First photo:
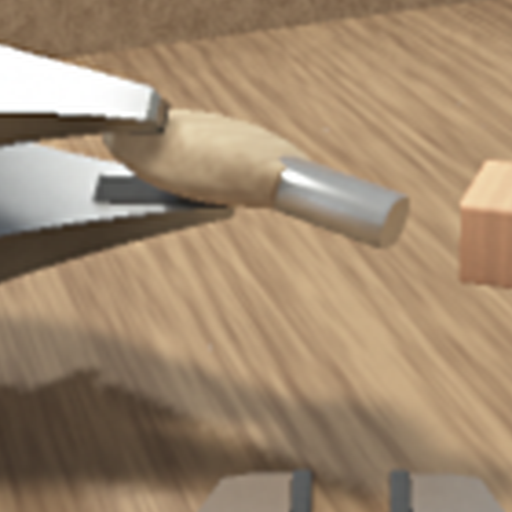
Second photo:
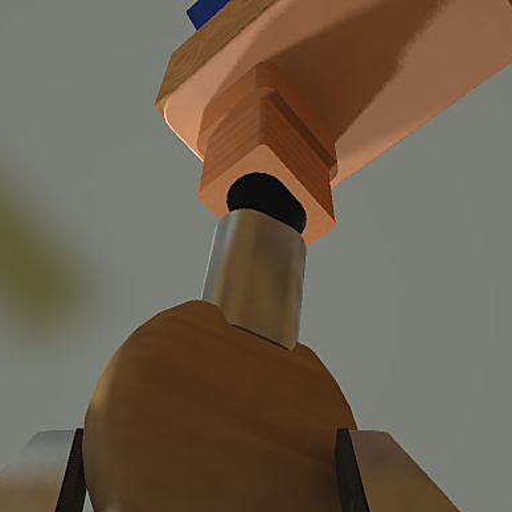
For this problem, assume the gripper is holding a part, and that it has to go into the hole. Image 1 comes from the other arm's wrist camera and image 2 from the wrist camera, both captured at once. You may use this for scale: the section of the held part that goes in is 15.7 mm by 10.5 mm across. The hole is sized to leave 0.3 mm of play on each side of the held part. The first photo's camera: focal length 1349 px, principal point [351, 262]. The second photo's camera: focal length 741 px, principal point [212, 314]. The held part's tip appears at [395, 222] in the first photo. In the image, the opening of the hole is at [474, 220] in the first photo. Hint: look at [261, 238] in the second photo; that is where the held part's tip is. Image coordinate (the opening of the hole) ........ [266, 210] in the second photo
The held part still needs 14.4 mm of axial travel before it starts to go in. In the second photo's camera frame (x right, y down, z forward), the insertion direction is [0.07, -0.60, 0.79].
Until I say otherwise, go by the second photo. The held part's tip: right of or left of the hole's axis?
Left

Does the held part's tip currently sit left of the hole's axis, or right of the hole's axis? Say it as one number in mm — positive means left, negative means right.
+1

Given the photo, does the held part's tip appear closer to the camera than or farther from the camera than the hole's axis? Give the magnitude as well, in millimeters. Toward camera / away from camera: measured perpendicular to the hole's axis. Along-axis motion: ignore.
Closer, 3 mm

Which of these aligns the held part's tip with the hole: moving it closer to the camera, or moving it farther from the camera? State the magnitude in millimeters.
Farther, 3 mm

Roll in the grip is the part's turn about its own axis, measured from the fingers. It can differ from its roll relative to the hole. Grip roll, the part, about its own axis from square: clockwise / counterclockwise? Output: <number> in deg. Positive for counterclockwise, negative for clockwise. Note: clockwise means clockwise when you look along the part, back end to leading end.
-27

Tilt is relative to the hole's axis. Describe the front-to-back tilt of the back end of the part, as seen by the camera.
Leaning away from the camera

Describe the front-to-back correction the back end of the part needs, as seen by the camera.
Leaning toward the camera

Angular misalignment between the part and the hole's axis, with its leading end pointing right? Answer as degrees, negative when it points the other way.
+5

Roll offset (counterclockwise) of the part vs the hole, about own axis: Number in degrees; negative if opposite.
+20

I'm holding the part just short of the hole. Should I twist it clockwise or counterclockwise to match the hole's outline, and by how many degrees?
Clockwise, 20 degrees.
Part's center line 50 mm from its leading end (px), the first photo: [165, 139]
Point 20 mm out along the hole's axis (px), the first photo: [371, 208]
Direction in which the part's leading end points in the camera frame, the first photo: [0.90, 0.34, -0.28]
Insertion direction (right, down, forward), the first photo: [0.95, 0.12, -0.29]
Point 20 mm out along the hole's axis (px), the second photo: [265, 271]
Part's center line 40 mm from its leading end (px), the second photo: [229, 450]
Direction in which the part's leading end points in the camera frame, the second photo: [0.14, -0.75, 0.65]
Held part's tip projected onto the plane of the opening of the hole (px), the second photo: [262, 196]
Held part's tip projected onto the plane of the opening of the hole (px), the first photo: [470, 232]
